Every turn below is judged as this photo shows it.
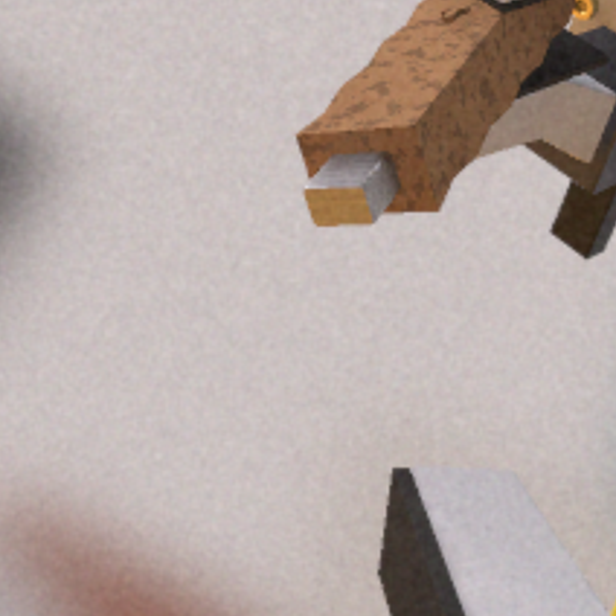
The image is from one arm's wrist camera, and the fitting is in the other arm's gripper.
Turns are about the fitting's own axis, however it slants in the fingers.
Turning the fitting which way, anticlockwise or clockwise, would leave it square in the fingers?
Clockwise
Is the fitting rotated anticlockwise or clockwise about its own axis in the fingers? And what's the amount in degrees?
Anticlockwise, 31°
